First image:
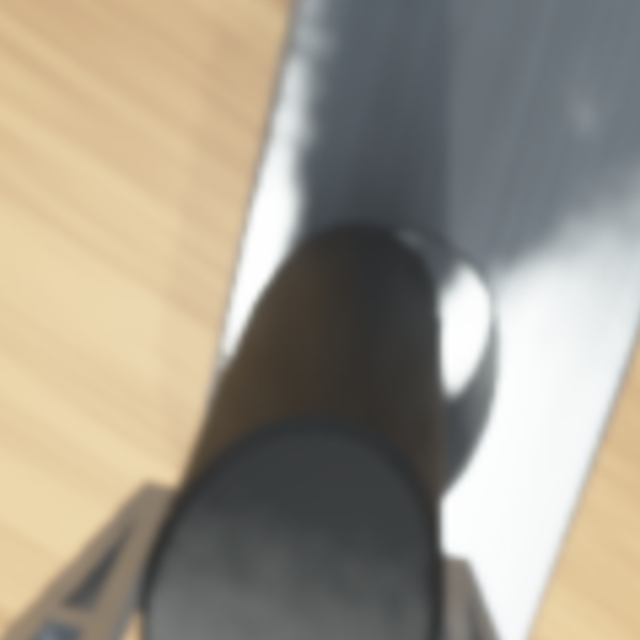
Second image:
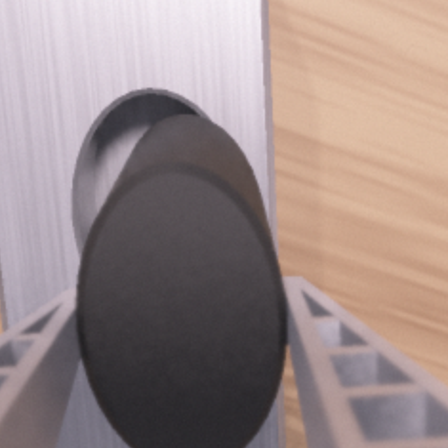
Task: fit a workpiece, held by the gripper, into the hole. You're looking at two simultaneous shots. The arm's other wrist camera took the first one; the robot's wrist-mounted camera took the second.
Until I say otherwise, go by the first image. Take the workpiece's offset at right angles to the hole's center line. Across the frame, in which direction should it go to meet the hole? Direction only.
right
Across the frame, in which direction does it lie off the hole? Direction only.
left
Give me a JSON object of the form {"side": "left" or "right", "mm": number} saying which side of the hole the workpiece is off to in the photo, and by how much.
{"side": "left", "mm": 5.5}
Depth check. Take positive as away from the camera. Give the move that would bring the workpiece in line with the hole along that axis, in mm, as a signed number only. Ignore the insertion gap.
+2.8
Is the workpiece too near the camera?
Yes
